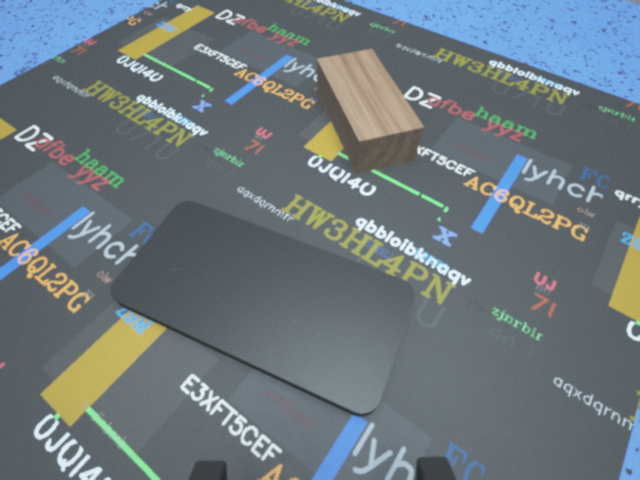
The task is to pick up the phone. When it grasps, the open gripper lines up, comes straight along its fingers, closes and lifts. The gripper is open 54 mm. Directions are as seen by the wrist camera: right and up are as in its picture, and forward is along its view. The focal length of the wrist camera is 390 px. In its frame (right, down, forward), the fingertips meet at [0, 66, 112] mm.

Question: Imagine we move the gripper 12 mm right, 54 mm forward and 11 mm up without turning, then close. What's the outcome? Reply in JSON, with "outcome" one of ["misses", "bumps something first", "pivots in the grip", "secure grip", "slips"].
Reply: {"outcome": "bumps something first"}

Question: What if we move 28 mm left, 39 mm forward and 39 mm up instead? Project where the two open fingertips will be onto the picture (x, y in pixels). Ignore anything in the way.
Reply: [179, 312] and [319, 310]

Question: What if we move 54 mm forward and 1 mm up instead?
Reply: [257, 395] and [384, 393]

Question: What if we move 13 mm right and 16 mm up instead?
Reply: [271, 416] and [459, 413]

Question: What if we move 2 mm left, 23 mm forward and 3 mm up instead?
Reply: [236, 422] and [393, 420]
